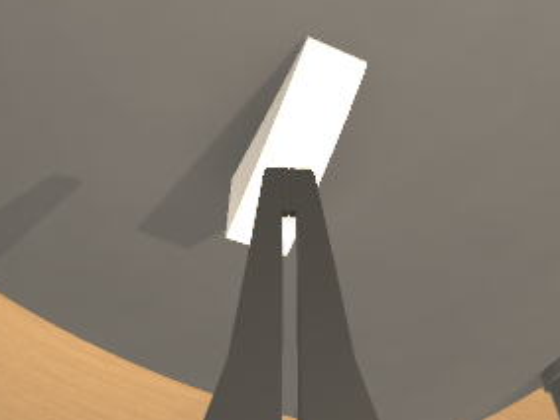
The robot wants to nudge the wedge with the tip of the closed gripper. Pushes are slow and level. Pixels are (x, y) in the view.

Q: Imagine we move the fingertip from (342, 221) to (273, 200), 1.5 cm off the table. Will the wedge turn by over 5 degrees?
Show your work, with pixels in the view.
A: In the view, it goes mostly left.
The center of mass is at (284, 162).
The push's line passes below the center of mass.
Pushing left, below the center of mass, turns it clockwise.
Answer: Yes.
